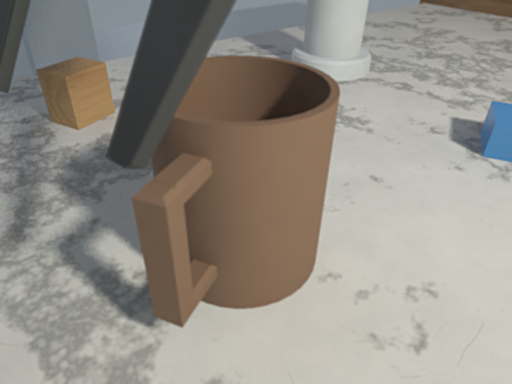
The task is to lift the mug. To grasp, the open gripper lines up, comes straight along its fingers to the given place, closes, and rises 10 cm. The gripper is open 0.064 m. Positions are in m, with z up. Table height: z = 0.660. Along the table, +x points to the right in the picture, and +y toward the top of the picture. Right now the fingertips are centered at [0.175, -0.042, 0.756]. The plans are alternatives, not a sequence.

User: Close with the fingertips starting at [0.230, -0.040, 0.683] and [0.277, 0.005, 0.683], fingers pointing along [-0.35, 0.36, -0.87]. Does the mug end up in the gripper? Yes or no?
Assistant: No

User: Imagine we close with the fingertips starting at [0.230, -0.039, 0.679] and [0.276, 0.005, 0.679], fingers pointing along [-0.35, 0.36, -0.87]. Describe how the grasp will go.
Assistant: It slips out as the fingers close.

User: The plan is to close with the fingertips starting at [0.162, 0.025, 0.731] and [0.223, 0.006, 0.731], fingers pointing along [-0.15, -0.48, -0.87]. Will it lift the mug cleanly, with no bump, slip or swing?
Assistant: Yes

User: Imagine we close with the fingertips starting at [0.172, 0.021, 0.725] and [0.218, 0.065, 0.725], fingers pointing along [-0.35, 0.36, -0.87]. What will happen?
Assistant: It slips out as the fingers close.

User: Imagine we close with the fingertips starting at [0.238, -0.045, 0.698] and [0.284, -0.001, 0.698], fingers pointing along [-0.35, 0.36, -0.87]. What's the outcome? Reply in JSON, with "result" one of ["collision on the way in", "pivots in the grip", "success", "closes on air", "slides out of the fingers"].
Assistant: {"result": "closes on air"}

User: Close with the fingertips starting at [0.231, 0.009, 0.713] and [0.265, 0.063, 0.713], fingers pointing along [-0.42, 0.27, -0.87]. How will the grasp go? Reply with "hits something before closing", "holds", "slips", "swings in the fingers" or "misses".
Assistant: holds

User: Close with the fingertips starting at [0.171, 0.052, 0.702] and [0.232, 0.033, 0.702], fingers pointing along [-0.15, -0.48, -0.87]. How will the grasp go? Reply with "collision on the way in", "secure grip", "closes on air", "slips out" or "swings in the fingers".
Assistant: collision on the way in

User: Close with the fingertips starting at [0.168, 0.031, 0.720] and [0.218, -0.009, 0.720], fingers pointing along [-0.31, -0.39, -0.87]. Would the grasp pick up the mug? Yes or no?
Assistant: Yes

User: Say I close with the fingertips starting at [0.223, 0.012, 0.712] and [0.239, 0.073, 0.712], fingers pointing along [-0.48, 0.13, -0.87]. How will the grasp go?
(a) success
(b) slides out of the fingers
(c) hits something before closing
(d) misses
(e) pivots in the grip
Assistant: a

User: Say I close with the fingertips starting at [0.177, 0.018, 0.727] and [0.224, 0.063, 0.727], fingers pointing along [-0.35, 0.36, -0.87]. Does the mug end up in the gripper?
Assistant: No

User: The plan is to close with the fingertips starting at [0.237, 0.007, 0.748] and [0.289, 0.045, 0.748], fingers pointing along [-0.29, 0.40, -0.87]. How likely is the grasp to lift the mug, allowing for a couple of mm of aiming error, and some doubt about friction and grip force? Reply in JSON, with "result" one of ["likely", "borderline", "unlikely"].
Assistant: {"result": "borderline"}

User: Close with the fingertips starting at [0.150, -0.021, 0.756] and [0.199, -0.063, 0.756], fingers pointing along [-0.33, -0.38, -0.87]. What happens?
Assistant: The fingers miss it, and close on air.

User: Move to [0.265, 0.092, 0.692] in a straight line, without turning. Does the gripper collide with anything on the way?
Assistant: Yes

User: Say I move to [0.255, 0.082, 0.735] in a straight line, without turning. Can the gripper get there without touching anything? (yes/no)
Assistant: no
